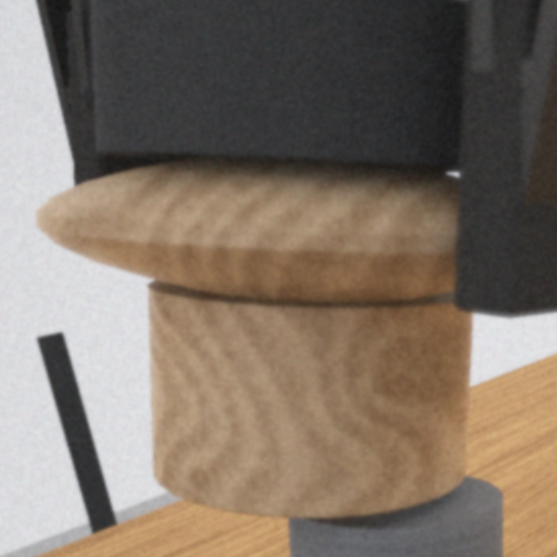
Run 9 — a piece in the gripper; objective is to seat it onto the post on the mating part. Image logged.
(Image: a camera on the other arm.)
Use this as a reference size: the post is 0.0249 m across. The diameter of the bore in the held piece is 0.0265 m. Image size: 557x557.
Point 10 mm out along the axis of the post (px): (394, 412)
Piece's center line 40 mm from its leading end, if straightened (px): (299, 118)
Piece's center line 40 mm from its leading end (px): (317, 116)
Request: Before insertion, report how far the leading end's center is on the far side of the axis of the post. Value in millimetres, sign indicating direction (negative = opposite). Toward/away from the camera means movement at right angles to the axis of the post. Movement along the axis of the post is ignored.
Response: +4.0
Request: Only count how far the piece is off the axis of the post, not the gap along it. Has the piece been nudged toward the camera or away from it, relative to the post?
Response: Away from it
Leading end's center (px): (313, 466)
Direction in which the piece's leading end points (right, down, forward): [-0.04, 0.98, 0.22]
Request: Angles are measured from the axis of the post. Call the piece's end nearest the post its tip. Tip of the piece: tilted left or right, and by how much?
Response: Left by 3°
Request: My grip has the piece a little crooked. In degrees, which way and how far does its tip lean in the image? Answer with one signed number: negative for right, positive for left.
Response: 3°
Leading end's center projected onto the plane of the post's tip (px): (314, 490)
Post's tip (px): (396, 496)
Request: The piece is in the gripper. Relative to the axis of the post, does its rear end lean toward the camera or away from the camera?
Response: Toward
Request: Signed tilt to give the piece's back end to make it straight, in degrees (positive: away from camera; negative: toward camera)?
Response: +3°
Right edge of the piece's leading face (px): (464, 467)
